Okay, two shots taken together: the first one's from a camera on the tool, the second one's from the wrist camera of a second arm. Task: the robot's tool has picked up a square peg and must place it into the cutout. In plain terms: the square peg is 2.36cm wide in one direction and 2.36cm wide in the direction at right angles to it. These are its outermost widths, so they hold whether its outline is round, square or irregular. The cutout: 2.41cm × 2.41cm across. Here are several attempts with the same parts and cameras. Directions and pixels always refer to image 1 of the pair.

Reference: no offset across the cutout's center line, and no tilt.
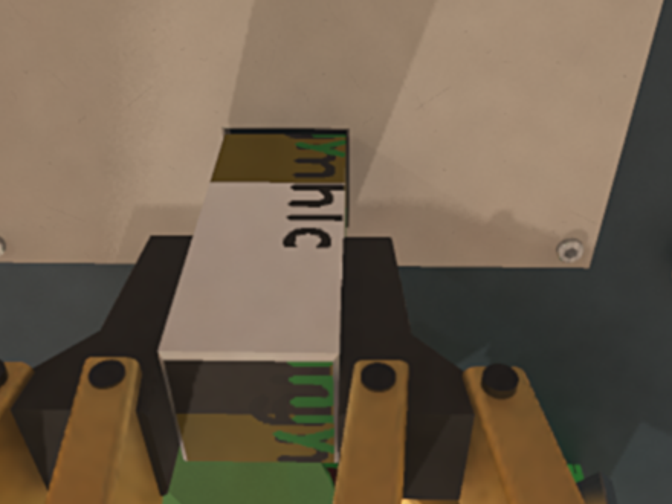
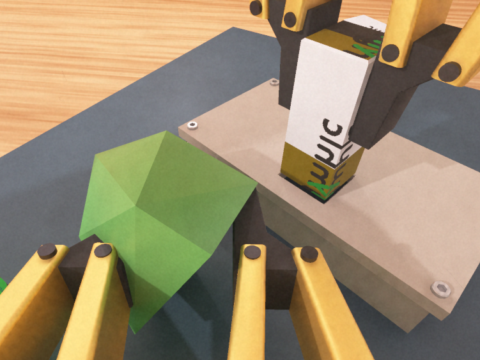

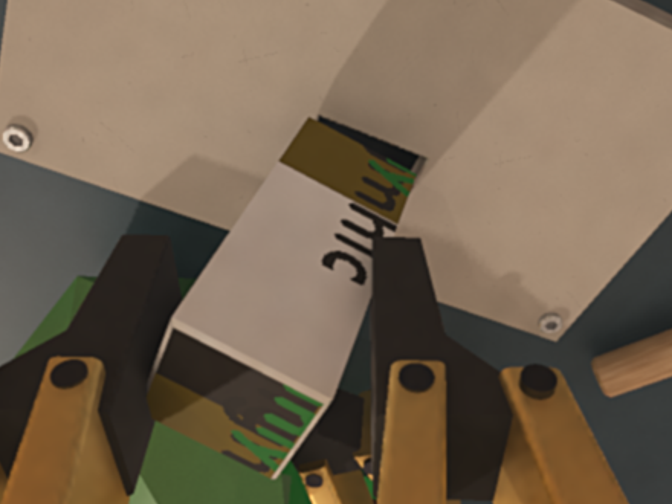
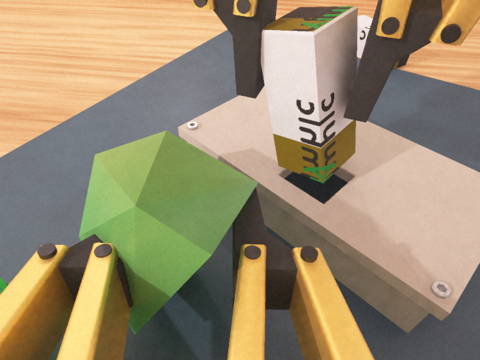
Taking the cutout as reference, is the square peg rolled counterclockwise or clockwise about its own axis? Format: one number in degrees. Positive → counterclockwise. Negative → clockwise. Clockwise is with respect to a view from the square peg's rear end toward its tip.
0
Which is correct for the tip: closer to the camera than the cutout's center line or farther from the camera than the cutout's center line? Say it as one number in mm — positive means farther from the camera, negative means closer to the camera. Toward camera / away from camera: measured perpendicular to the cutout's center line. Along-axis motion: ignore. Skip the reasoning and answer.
-2.8
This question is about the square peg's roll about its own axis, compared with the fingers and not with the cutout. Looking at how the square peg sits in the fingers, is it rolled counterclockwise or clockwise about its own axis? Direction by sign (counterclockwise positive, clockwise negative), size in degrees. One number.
-23
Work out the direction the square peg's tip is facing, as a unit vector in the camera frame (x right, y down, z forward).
[0.27, -0.59, 0.76]
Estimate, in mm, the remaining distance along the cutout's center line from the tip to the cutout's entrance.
5.5 mm

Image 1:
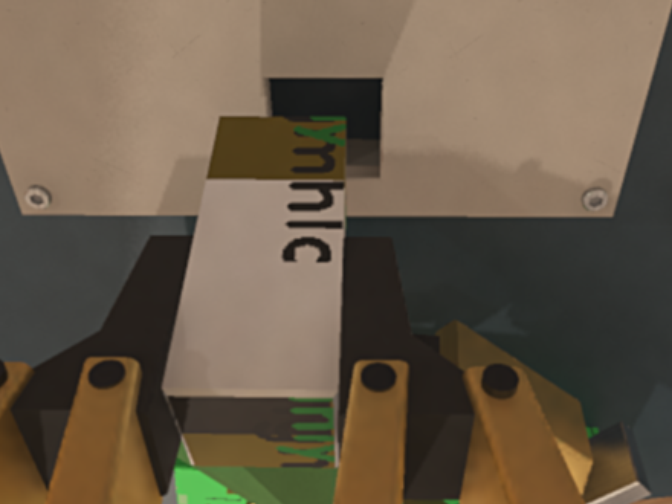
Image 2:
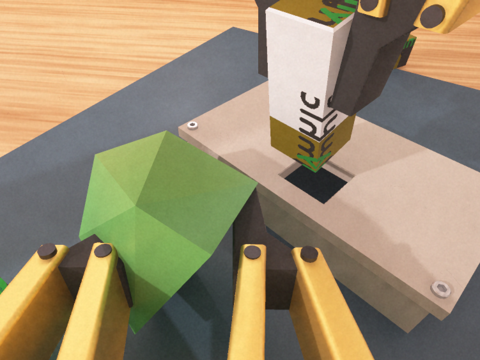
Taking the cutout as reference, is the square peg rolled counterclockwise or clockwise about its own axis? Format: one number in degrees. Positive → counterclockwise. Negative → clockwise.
0
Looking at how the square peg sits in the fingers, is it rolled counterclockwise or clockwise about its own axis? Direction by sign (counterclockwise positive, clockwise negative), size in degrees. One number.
0
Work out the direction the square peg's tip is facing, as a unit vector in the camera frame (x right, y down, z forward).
[0.01, -0.75, 0.66]
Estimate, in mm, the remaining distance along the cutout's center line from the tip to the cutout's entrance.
13.2 mm
